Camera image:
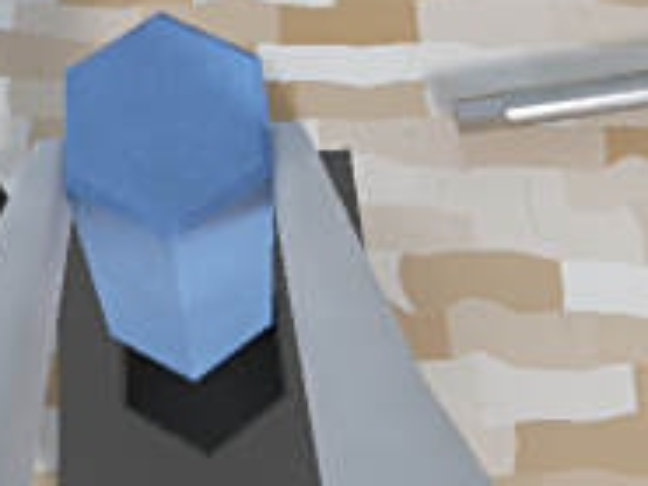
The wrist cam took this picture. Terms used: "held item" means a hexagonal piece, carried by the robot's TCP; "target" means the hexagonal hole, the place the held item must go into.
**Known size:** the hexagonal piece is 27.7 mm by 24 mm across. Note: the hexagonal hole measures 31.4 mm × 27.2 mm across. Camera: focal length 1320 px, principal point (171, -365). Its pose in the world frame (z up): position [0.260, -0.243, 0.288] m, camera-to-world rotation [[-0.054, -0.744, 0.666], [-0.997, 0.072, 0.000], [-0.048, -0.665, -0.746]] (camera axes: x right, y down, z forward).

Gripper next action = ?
It's lined up and straight, so guide it straight in.

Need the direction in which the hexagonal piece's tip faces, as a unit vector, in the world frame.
[0.00, 0.00, -1.00]

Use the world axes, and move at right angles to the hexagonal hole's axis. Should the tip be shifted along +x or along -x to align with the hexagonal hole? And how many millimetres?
0.0 mm

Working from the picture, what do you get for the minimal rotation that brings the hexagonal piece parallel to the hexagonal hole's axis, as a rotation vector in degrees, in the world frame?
[0, 0, 0]
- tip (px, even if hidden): (188, 281)
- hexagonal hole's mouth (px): (201, 346)
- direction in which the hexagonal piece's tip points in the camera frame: [0.05, 0.66, 0.75]

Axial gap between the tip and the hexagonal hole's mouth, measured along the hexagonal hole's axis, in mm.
Unclear when looking along the axis: roughly 34 to 61 mm. A look from the side would help.
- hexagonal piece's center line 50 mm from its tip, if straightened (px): (173, 162)
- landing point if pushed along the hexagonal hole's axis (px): (196, 346)
